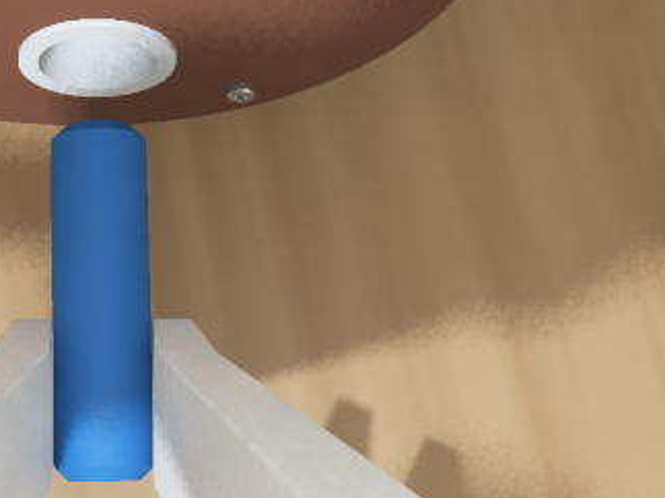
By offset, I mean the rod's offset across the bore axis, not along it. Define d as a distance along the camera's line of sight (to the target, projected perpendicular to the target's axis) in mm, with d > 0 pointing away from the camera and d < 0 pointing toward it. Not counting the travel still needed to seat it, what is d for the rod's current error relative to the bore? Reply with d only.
2
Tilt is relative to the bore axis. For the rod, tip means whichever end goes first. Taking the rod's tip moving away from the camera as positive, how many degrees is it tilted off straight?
-5°
